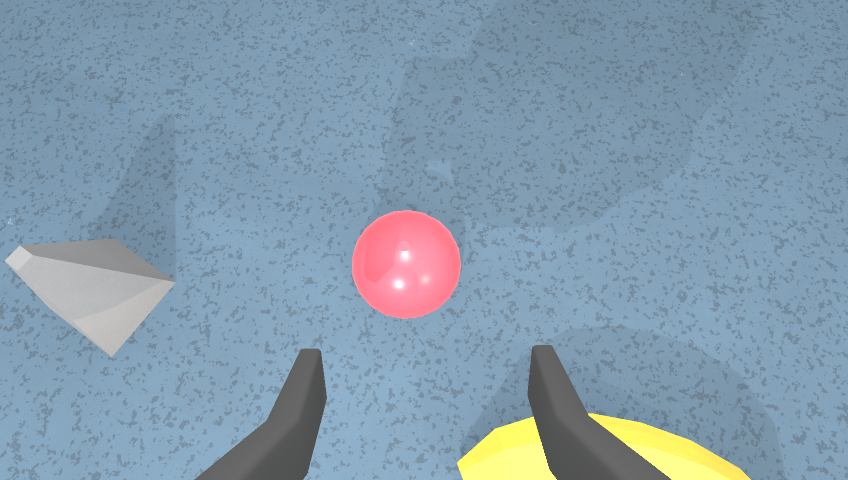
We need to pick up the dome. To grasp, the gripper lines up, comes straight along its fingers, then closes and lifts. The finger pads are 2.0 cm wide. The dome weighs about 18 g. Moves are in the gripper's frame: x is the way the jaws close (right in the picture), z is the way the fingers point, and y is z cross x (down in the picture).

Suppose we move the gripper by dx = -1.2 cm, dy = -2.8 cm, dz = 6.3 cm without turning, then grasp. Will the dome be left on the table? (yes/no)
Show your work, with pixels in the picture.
Open fingertips: [317, 216] and [472, 213]
Their height above the table: 2.8 cm
Way in: clear.
The fingers overlap it by 0.6 cm from their tips.
They meet a corner or a slope.
That's too steep for friction to hold.
Answer: yes
